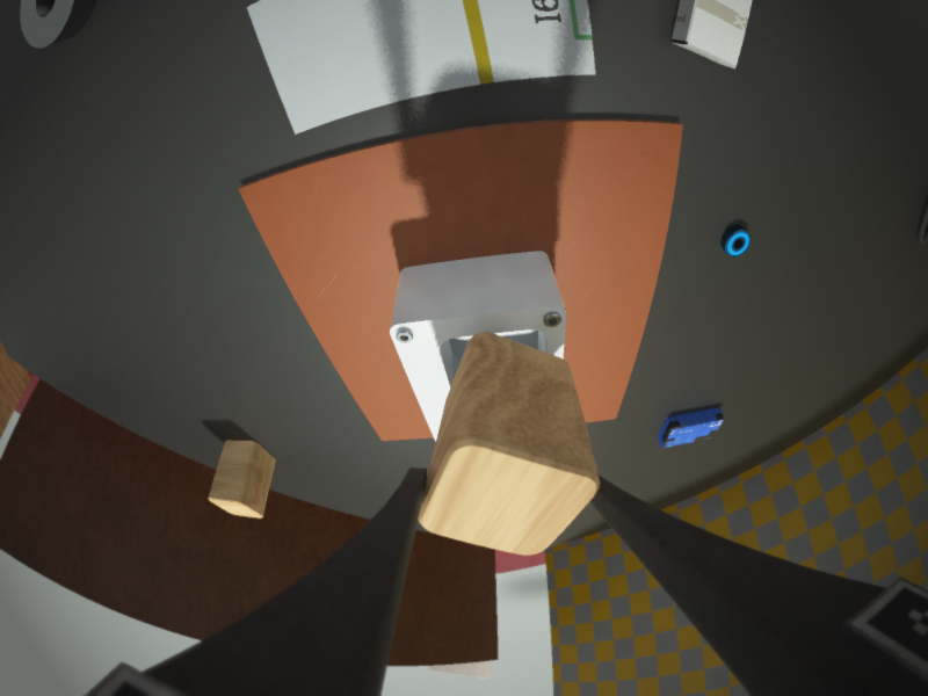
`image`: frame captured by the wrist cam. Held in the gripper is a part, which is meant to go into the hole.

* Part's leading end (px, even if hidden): [506, 387]
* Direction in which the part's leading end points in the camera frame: [0.11, -0.48, 0.87]
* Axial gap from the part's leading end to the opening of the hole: 11.0 mm
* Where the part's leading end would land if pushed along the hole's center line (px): [503, 366]

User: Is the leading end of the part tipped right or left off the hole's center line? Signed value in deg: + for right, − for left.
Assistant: 3.5

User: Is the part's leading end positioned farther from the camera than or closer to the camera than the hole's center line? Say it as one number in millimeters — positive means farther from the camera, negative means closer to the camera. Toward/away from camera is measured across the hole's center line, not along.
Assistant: -1.3

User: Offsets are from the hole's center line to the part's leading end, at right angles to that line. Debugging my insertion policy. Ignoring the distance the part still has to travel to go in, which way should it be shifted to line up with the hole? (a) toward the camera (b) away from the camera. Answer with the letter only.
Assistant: b

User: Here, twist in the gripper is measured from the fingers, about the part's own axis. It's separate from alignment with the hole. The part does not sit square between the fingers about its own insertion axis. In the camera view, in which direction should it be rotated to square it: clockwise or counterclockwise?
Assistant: Counterclockwise

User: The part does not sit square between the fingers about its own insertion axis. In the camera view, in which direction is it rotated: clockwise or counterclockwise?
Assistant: Clockwise

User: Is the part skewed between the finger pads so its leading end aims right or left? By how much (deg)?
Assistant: Right, 6.6 deg

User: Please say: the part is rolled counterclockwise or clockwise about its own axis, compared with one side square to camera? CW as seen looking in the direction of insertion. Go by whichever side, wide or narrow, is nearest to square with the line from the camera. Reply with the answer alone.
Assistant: Clockwise

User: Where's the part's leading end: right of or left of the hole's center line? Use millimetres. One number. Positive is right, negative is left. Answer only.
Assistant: 3.3

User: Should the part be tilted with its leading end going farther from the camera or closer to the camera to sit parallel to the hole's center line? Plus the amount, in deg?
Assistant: Closer, 21.0 deg

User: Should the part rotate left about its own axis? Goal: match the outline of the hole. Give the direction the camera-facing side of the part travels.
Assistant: Yes

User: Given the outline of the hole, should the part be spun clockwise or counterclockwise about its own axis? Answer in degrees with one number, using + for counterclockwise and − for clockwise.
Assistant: 26.0
